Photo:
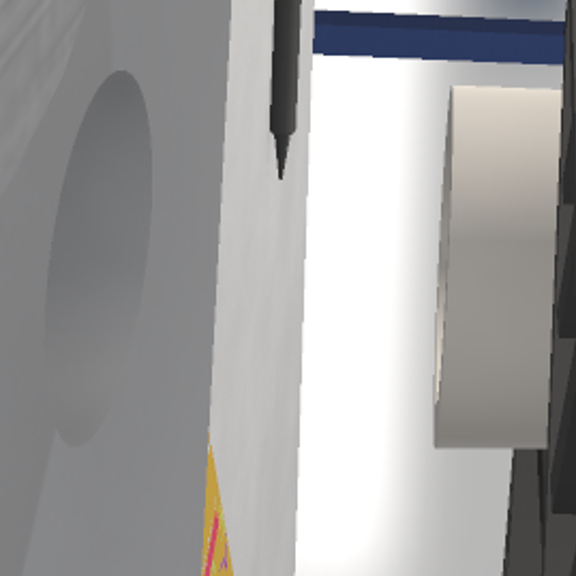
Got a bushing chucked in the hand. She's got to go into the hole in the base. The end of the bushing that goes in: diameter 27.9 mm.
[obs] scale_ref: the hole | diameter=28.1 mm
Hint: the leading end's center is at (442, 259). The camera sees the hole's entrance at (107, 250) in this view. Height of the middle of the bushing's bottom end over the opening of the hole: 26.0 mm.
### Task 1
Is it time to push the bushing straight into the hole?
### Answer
Yes. It's lined up and straight, so guide it straight in.
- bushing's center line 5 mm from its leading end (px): (504, 260)
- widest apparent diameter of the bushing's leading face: 363 px
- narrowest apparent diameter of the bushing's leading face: 11 px
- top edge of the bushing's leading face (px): (450, 87)
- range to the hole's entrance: 9.5 cm
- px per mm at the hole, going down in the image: 13.4
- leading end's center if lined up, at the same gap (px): (442, 258)
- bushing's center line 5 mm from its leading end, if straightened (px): (504, 260)
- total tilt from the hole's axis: 0.1°
